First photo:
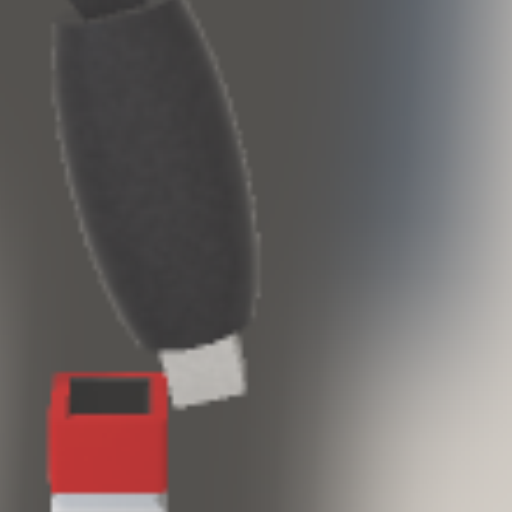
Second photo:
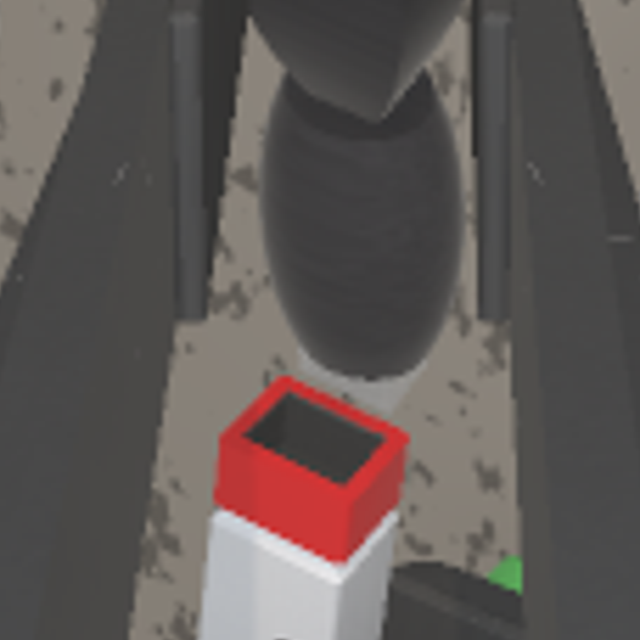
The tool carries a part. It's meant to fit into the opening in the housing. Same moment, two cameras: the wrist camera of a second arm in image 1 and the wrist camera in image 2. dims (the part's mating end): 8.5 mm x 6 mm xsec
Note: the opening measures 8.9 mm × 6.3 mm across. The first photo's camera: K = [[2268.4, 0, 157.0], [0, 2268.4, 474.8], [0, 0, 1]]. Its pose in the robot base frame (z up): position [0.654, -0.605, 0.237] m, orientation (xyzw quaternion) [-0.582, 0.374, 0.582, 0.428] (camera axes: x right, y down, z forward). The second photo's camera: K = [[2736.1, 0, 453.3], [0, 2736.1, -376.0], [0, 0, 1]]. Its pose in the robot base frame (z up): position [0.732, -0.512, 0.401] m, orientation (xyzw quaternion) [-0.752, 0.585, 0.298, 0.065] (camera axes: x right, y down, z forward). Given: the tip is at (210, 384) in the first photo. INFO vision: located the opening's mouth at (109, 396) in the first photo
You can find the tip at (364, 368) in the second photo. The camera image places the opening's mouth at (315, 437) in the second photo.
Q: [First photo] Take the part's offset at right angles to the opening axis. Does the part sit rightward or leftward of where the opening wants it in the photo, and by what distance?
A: Rightward, 8.3 mm
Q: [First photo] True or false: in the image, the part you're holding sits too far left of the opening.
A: False
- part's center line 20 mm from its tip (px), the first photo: (153, 154)
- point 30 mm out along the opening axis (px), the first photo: (105, 33)
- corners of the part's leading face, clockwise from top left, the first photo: (177, 375), (242, 361), (244, 393), (176, 408)
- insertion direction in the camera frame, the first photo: [0.00, 0.93, 0.36]
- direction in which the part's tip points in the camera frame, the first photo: [0.24, 0.91, 0.35]
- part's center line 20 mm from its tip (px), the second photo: (361, 199)
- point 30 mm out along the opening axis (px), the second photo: (355, 118)
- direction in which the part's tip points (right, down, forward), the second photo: [-0.01, 0.80, 0.59]
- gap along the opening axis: 0.8 mm
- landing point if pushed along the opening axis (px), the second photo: (363, 376)
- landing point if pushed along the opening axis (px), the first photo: (209, 393)
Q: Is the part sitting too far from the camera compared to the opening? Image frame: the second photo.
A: Yes
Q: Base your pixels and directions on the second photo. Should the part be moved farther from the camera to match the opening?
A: No
